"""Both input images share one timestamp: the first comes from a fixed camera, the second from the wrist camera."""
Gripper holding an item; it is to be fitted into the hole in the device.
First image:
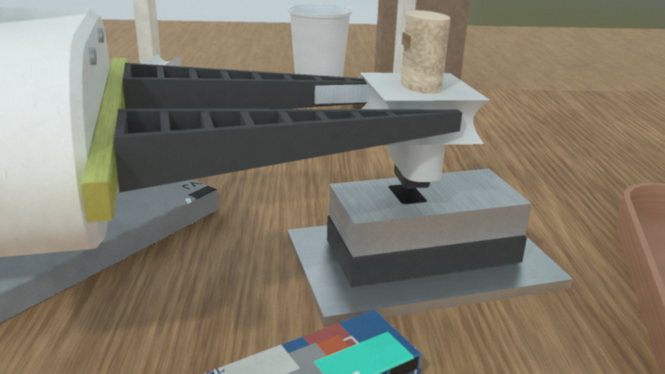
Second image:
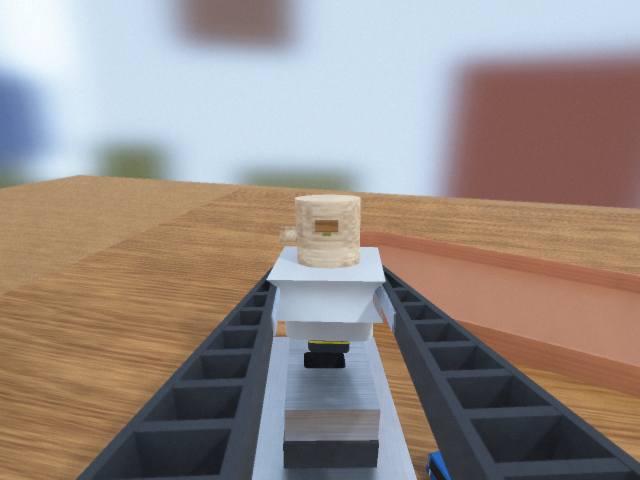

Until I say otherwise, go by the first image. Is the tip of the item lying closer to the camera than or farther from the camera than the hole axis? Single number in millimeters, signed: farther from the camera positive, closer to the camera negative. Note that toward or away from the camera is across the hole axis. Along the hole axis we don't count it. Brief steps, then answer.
The first image: bottom at (411, 180), hole at (407, 193)
The second image: bottom at (329, 345), hole at (324, 359)
Let g be the gap along the axis, d the offset away from the first image's camera, and s the offset to the right in the first image
s ≈ 1.1 mm
In the first image it looks 5.3 mm out along the axis: 0.9 g + 0.44 d = 5.3
In the second image it looks 1.8 mm across the axis (right is positive): -0.94 d + 0.35 s = 1.8
Solving: g = 6.6 mm, d = -1.5 mm
Answer: -1.5
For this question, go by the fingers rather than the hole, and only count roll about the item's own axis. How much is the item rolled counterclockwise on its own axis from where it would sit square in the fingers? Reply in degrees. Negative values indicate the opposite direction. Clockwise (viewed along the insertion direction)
-6
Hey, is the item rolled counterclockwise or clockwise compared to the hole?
Clockwise
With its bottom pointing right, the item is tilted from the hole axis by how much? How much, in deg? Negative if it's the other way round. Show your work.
Bottom at (411, 180)
50 mm back along its center line: (424, 47)
If it were straight, that would be at (423, 49)
The difference has a component of 1.3 px right
At about 2.9 px/mm, that's 1.3 / 2.9 = 0.4 mm
Its tail end leans asin(0.4 / 50) = 0° that way
Answer: 0
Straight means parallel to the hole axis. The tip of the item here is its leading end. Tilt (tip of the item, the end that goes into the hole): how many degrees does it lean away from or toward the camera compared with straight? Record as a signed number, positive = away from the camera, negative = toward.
-3°
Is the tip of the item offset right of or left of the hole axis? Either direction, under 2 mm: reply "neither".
neither
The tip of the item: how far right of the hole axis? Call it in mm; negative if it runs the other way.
1.1
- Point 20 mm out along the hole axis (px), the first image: (411, 145)
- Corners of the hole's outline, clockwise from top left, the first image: (386, 185), (411, 183), (428, 202), (402, 204)
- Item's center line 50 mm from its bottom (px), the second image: (327, 227)
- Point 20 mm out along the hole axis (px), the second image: (325, 317)
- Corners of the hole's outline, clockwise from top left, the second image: (303, 352), (343, 352), (346, 368), (303, 368)
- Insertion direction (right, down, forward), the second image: [-0.02, 0.95, 0.32]
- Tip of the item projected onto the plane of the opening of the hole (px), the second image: (328, 359)
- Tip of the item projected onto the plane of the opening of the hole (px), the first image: (409, 195)
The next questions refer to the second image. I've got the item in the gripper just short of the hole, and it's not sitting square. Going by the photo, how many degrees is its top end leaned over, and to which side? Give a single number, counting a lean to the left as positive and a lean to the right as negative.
2°
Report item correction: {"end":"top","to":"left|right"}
{"end":"top","to":"right"}
